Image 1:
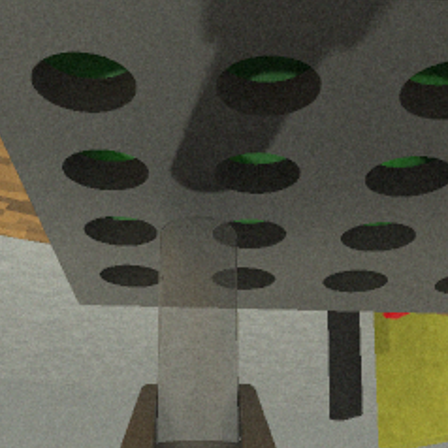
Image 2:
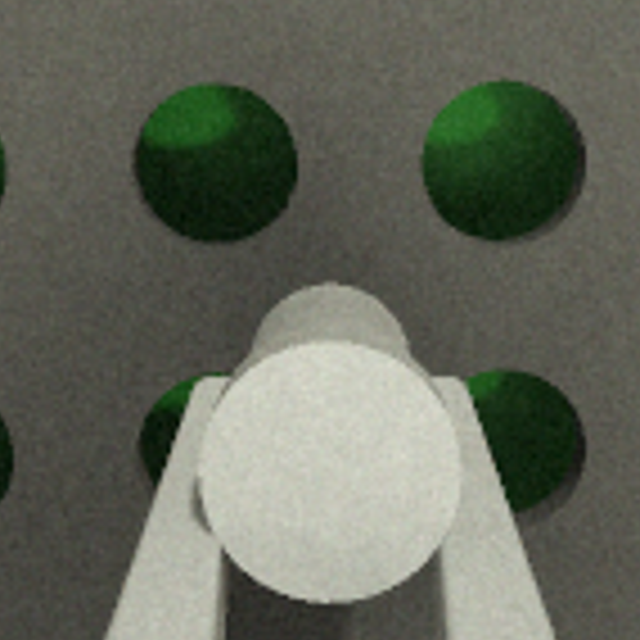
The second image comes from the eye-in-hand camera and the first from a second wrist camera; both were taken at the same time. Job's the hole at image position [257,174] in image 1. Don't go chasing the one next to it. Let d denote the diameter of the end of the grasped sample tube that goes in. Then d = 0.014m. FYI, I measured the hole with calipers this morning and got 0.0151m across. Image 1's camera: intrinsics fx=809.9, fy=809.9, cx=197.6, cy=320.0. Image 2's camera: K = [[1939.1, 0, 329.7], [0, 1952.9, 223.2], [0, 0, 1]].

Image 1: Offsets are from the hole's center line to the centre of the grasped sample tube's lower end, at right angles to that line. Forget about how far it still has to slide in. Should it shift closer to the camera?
Yes
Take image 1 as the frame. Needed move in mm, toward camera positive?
9.3 mm
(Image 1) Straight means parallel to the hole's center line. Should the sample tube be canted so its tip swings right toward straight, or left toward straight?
Right
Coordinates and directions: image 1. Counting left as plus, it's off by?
10.3 mm
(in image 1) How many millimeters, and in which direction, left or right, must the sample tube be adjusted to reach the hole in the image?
10.3 mm, right
